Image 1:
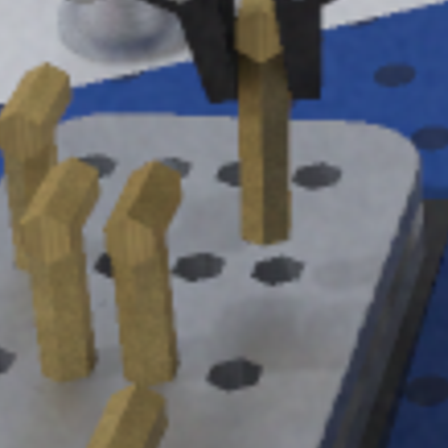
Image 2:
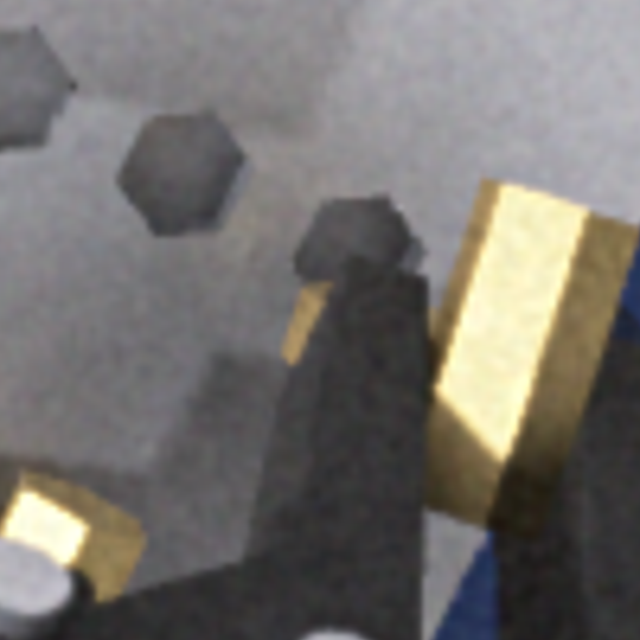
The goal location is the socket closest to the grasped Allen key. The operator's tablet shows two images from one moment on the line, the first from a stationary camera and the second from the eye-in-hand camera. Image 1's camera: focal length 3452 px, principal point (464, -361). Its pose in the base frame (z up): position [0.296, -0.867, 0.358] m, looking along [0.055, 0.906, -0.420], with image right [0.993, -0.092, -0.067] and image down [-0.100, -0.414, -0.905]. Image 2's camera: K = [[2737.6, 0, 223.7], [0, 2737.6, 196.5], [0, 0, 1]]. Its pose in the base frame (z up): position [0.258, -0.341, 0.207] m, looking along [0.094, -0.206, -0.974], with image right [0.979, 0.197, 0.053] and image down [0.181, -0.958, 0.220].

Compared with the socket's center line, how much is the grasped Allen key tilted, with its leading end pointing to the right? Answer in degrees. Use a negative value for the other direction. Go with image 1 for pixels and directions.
-4

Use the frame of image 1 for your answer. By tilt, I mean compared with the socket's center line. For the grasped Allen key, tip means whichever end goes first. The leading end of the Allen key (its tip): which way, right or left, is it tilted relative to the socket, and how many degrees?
Left, 4°

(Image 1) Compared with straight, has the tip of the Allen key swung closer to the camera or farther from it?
closer

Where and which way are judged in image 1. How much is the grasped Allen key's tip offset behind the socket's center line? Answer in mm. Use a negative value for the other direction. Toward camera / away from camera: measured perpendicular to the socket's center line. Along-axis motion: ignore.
-4.0

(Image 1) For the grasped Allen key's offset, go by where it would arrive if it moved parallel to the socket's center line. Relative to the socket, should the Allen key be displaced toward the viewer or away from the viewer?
Away from the viewer

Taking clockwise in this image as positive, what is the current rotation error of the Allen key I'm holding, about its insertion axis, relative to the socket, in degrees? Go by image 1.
-8°
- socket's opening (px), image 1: (277, 270)
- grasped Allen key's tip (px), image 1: (266, 236)
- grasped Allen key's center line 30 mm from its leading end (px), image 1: (263, 66)
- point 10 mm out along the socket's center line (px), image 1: (273, 218)
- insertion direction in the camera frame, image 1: [0.06, 0.93, 0.36]
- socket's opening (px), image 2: (359, 257)
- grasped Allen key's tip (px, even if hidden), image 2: (345, 336)
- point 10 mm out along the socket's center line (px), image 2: (379, 284)
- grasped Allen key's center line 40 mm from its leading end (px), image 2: (501, 440)
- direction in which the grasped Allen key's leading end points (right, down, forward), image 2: [-0.16, -0.09, 0.98]
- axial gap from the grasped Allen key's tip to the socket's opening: 9.1 mm
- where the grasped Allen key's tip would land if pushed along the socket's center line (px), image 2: (329, 309)
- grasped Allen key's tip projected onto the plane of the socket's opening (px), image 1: (270, 284)

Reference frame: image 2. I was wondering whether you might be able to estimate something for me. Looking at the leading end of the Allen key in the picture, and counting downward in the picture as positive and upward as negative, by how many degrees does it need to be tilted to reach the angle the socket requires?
-4°

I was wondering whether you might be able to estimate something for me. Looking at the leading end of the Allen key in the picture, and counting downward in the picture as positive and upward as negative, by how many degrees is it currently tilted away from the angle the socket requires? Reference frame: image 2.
+4°
